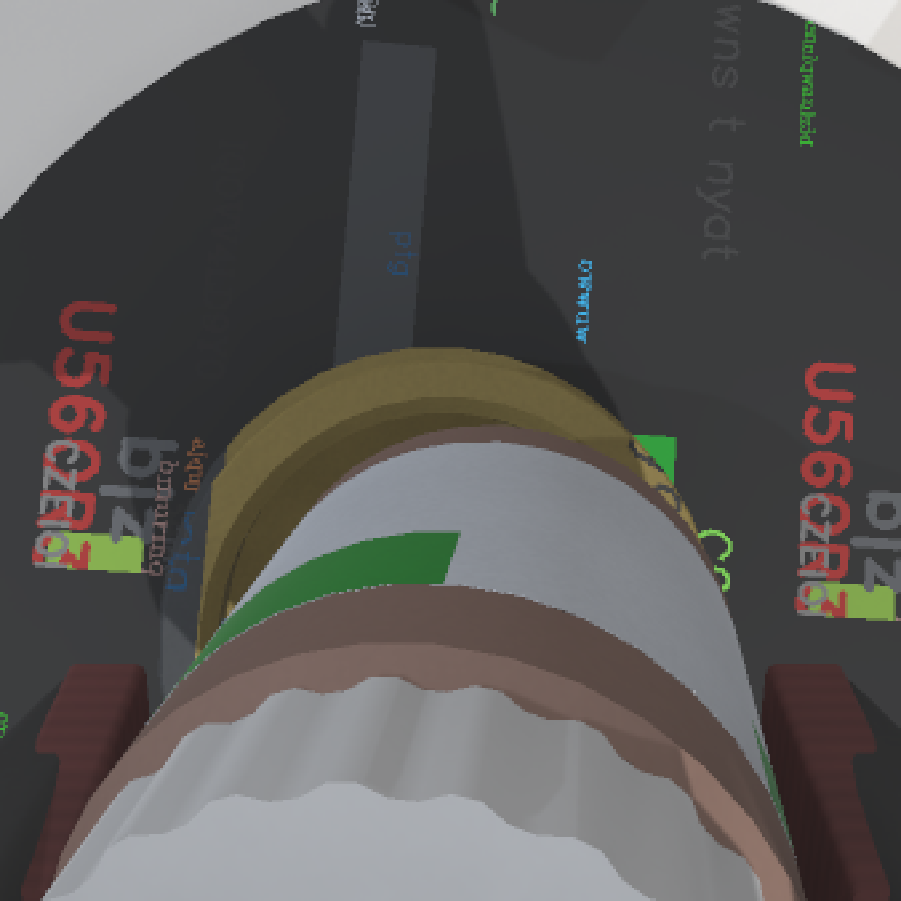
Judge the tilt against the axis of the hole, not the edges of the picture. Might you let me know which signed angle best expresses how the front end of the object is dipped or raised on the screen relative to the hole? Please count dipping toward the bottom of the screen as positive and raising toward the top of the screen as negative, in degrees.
-13°

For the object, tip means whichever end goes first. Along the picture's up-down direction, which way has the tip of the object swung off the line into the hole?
Upward

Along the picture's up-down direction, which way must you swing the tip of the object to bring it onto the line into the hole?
Downward

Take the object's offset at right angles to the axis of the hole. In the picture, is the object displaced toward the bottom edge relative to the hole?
No

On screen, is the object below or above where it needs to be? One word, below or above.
above

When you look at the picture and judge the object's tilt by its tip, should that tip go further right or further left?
The tip should go further left.

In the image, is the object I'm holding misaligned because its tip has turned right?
Yes

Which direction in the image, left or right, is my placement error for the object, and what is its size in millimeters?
Right, 5.2 mm
